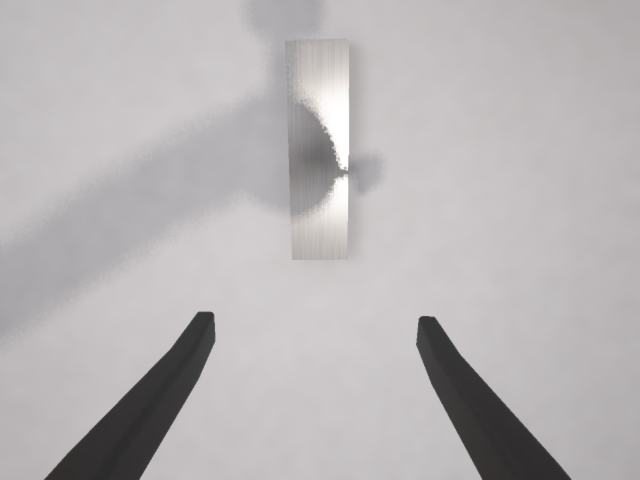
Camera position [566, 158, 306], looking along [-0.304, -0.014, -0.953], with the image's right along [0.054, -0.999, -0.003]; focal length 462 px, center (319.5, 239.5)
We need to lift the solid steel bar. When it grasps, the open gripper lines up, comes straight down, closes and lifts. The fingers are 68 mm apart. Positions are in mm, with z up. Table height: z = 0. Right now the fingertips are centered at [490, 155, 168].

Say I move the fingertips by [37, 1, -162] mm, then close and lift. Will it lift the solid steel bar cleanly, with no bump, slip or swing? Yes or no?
Yes
